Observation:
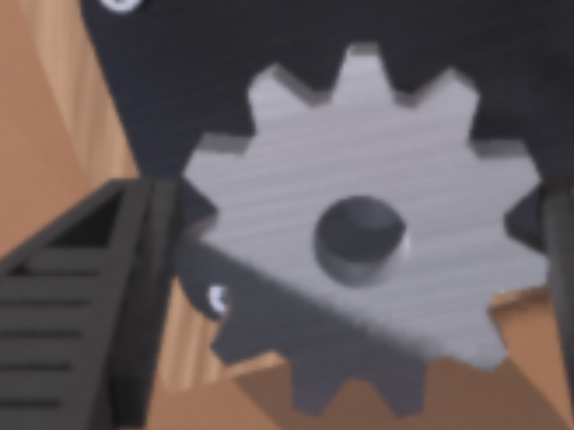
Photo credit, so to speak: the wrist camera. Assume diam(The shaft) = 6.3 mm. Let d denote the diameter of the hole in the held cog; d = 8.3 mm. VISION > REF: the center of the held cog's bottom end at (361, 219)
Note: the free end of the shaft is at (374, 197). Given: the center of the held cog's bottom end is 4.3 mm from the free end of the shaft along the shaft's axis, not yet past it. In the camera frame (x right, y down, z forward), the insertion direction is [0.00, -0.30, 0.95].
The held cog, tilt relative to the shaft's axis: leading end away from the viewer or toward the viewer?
away
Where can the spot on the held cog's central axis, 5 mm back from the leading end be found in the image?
(360, 234)
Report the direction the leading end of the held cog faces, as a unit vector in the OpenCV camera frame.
[0.02, -0.16, 0.99]
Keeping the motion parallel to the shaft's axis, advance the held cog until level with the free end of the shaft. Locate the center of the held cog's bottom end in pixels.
(361, 201)
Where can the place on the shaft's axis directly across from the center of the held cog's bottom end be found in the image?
(375, 215)
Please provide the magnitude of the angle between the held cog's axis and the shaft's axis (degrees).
8
